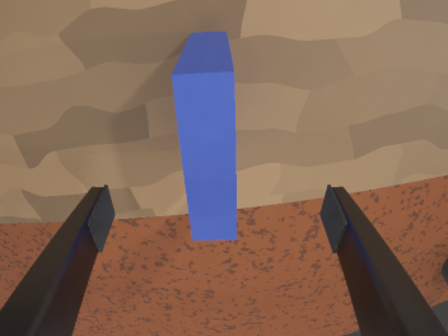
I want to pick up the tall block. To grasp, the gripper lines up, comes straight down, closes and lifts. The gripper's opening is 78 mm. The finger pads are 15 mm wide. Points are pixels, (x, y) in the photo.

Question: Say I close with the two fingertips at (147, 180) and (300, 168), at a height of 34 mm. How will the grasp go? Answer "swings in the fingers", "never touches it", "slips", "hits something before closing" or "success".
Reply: success
